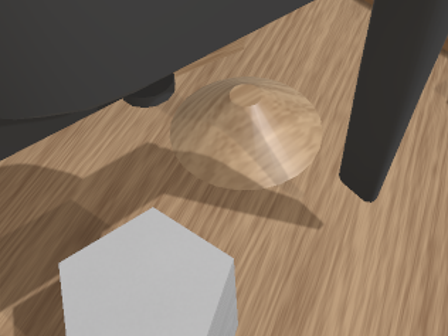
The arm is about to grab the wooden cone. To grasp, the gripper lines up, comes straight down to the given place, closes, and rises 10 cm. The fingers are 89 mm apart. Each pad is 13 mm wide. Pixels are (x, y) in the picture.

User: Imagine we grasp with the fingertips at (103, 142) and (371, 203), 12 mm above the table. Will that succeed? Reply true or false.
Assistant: false
